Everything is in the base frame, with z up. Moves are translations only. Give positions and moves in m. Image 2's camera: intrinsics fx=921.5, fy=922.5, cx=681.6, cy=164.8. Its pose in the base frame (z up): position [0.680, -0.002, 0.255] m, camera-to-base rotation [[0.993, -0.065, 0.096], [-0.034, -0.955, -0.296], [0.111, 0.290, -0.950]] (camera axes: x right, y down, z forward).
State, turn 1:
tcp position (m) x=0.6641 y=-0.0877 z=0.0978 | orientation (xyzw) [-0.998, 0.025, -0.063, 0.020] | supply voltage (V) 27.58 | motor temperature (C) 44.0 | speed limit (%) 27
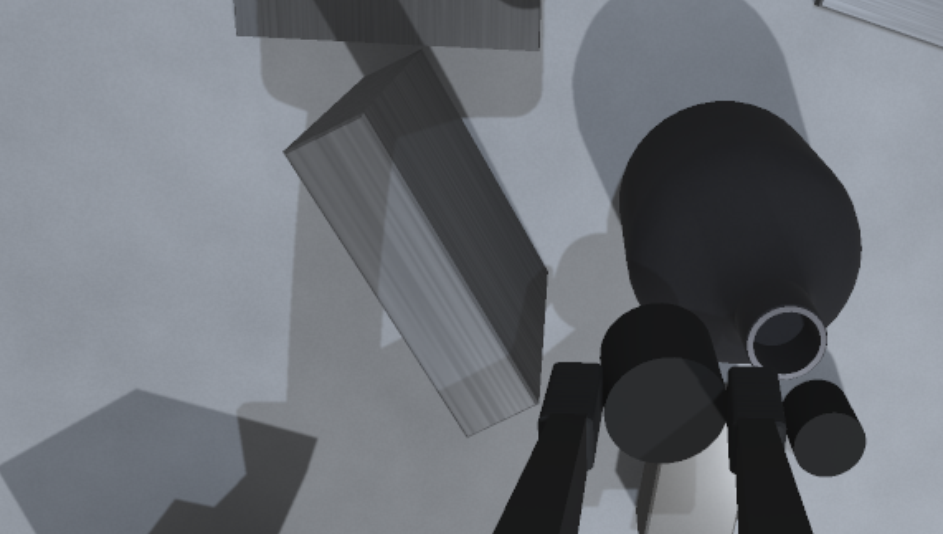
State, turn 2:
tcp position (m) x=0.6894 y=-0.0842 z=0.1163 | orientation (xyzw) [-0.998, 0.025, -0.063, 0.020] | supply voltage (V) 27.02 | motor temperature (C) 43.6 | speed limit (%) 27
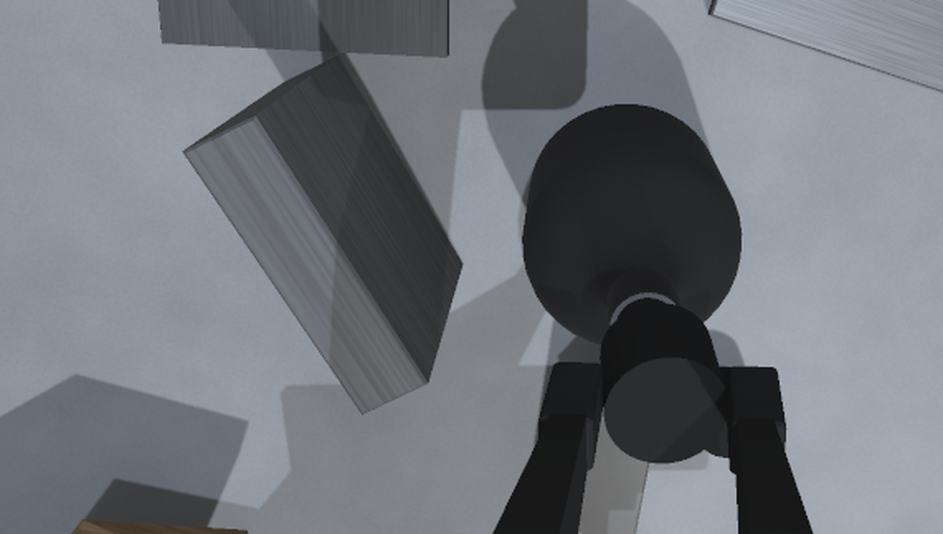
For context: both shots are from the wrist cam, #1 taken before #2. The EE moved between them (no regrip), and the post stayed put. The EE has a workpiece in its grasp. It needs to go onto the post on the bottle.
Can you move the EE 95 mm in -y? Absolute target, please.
x=0.6894 y=-0.1792 z=0.1163
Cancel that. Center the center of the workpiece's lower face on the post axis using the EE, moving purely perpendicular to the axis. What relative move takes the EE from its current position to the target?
x=-0.0004 y=-0.0053 z=0.0000
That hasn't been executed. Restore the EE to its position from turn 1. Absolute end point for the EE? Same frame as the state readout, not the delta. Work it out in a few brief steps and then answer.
Now at x=0.6894 y=-0.0842 z=0.1163
Move by x=-0.0253 y=-0.0035 z=-0.0185
x: 0.6894 - 0.0253 = 0.6641
y: -0.0842 - 0.0035 = -0.0877
z: 0.1163 - 0.0185 = 0.0978
So: x=0.6641 y=-0.0877 z=0.0978
